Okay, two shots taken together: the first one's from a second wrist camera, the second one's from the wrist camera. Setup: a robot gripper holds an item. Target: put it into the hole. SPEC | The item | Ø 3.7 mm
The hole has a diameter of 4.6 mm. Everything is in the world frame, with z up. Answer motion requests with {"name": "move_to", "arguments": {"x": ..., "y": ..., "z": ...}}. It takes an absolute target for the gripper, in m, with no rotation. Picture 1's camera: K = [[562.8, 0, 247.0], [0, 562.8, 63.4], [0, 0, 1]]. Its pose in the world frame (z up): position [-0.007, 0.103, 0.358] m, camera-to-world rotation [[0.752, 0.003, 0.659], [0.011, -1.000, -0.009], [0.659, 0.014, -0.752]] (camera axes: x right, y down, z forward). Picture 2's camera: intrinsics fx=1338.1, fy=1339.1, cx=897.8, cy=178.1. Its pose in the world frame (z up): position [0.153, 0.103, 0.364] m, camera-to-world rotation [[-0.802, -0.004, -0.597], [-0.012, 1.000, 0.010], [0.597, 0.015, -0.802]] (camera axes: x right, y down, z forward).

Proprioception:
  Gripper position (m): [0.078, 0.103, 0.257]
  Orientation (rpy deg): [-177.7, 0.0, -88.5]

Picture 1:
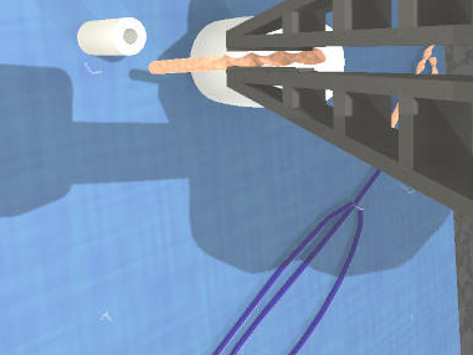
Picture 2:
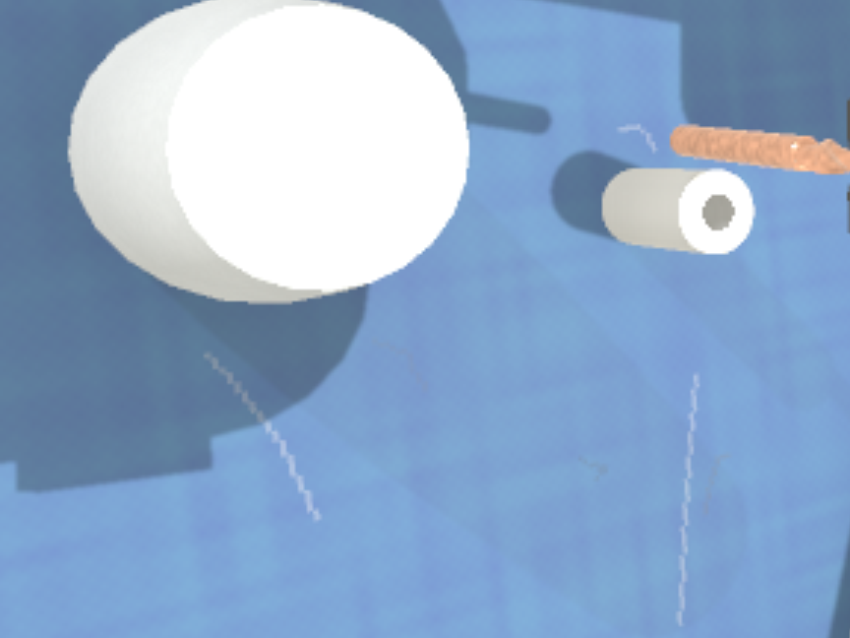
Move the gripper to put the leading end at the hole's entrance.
{"name": "move_to", "arguments": {"x": 0.072, "y": 0.112, "z": 0.255}}
